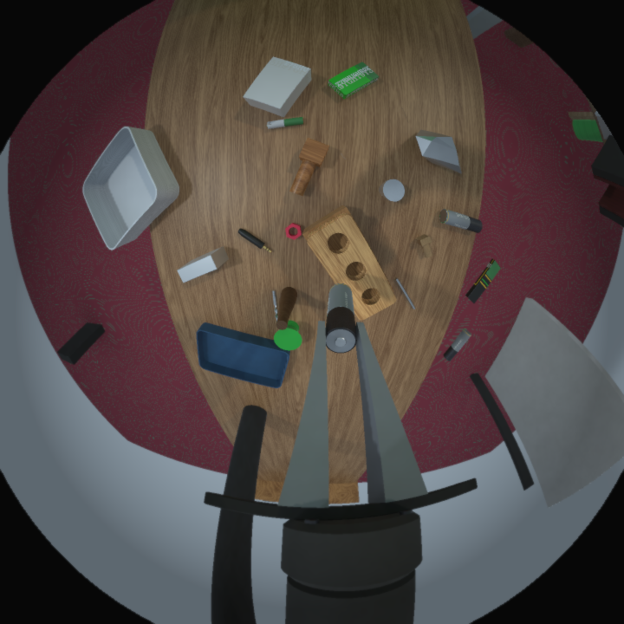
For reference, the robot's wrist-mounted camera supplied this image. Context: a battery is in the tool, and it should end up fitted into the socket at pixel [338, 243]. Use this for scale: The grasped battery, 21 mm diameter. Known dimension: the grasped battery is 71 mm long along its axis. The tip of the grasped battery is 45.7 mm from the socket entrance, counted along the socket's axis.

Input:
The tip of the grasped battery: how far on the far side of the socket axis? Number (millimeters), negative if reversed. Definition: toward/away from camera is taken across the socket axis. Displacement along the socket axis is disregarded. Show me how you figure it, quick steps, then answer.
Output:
Tip at x=340, y=293, socket at x=338, y=243
Gap along the axis ≈ 45.7 mm
Pushed straight in, it lands at x=336, y=275
Its miss has a component of 29.9 px further from the camera
Scale that way ≈ 0.88 px/mm
Offset = 29.9 / 0.88 = 34.0 mm
Final answer: 34.0

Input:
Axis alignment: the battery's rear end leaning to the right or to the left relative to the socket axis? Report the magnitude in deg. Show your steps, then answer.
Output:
Tip at x=340, y=293
50 mm back along its center line: x=340, y=324
If it were straight, that would be at x=347, y=324
The difference has a component of 5.9 px to the left
At about 1.39 px/mm, that's 5.9 / 1.39 = 4.2 mm
Its rear end leans asin(4.2 / 50) = 5° that way, so its tip points to the right
Final answer: 5 deg left

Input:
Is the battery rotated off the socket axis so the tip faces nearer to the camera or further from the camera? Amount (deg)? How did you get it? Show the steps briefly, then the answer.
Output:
If it were straight, the battery would be seen about 27° from end-on
It's seen about 26° from end-on
Its rear end leans 27 - 26 = 1° nearer to the camera, so its tip points further from the camera
Final answer: 1 deg further
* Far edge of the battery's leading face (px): x=343, y=303
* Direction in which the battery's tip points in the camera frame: [0.11, -0.51, 0.85]
